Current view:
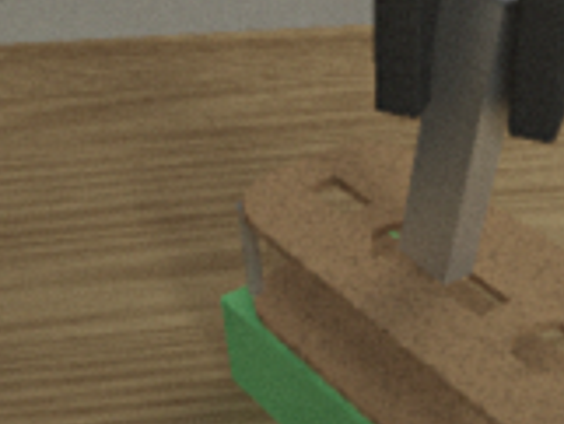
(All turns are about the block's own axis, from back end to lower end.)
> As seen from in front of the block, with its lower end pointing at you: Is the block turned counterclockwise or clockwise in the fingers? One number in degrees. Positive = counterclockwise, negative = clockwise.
30
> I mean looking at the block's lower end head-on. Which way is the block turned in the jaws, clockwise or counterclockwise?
counterclockwise
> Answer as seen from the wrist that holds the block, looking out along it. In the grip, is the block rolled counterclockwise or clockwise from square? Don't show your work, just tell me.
clockwise
